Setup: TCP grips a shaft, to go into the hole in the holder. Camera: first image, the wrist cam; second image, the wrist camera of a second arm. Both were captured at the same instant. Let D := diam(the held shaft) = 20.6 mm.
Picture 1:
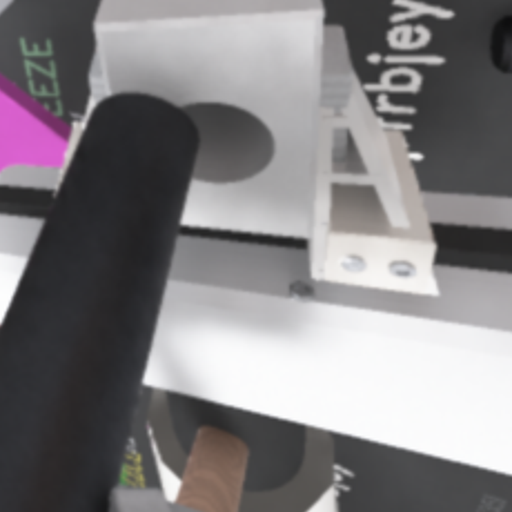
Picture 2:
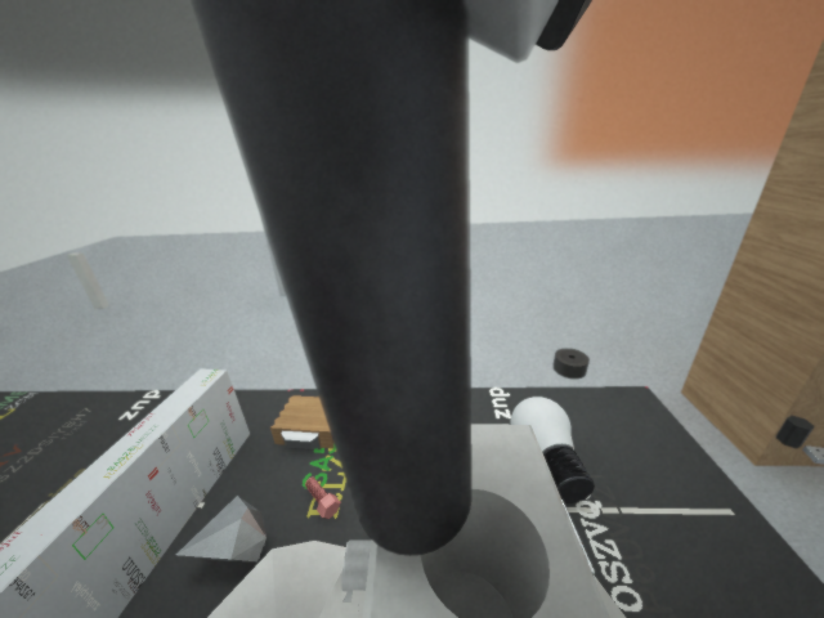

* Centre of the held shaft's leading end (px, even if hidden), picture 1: (143, 126)
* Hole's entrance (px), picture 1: (211, 144)
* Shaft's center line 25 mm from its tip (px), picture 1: (111, 221)
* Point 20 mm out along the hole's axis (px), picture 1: (208, 218)
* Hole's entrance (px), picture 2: (482, 547)
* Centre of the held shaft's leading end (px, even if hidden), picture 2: (414, 495)
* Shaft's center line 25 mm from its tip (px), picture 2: (398, 395)
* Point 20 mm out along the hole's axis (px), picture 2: (498, 467)
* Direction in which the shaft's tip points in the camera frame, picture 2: [0.09, 0.86, 0.50]
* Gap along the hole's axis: 3.2 mm
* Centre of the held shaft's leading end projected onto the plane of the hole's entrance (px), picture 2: (414, 506)
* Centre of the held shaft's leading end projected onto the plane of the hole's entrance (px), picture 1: (145, 116)
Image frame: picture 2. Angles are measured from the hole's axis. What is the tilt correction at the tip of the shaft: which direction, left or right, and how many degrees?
Left, 6°
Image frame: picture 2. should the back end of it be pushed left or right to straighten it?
right
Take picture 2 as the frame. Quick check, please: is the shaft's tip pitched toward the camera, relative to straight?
No
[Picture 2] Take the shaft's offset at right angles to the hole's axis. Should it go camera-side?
Yes.
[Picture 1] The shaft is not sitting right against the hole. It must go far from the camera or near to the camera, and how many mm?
Far from the camera, by 5.1 mm.
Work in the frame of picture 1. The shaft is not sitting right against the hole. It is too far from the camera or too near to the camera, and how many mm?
Too near to the camera, by 5.1 mm.
